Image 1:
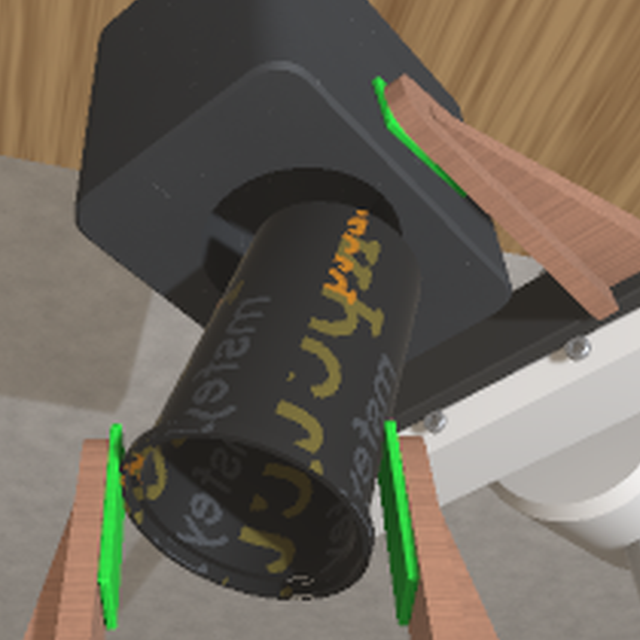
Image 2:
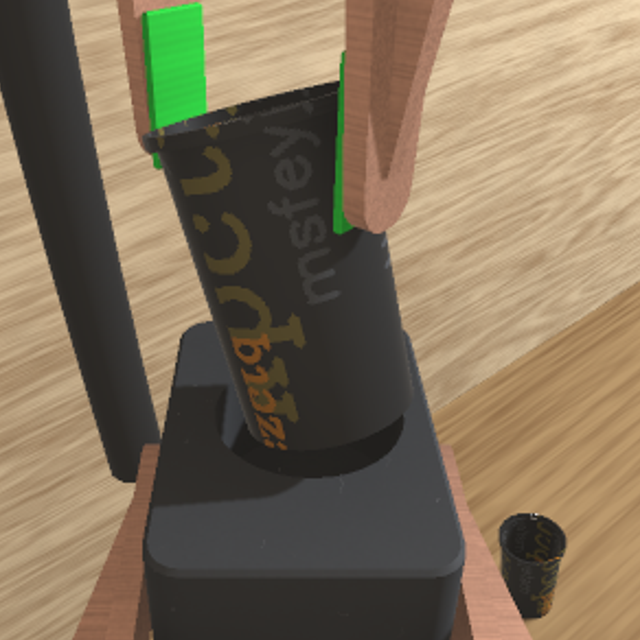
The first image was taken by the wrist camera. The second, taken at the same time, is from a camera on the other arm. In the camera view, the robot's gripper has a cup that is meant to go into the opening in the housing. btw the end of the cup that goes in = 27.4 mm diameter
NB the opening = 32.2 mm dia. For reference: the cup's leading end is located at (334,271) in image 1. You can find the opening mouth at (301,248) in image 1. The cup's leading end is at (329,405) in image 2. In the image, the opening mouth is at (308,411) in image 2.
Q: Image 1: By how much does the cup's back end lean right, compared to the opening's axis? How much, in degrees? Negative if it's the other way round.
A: -19
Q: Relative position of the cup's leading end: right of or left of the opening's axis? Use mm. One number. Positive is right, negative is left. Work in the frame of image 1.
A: 4.9
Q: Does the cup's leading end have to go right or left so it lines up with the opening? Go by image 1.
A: left
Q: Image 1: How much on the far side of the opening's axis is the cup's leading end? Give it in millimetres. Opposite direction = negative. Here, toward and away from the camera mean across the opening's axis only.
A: 1.6
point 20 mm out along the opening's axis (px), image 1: (309,338)
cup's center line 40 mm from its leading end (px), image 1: (261,467)
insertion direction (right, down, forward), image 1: [-0.01, -0.69, 0.72]
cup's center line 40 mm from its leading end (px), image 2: (270,167)
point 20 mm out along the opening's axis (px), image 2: (311,312)
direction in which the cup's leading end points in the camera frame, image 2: [0.24, 0.92, 0.31]
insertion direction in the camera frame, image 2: [0.00, 0.85, 0.52]
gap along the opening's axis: 4.6 mm
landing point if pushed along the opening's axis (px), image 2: (328,427)
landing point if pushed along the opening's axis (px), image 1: (332,252)
